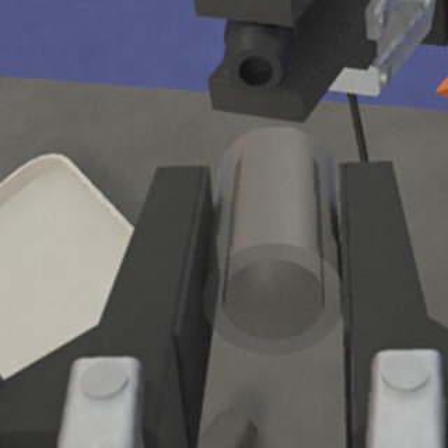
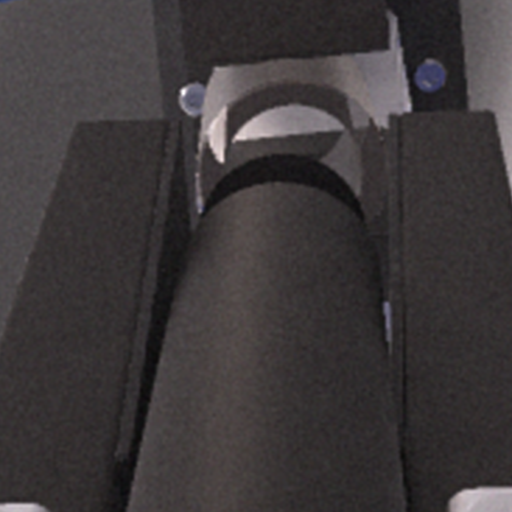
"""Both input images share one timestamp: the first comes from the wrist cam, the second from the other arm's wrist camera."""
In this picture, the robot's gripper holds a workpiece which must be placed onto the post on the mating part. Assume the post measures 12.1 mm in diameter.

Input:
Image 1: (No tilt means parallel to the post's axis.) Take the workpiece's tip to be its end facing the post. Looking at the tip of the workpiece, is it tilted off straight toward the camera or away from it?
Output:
Away
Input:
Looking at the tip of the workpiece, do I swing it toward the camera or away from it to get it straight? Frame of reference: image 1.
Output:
Toward
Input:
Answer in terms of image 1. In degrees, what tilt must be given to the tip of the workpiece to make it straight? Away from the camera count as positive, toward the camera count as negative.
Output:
-2°
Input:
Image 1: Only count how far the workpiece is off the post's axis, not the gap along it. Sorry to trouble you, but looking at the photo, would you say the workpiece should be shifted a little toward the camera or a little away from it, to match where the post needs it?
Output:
away
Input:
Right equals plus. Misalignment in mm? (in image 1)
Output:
5.0 mm
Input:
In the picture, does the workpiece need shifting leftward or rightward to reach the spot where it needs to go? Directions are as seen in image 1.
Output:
It needs shifting leftward.
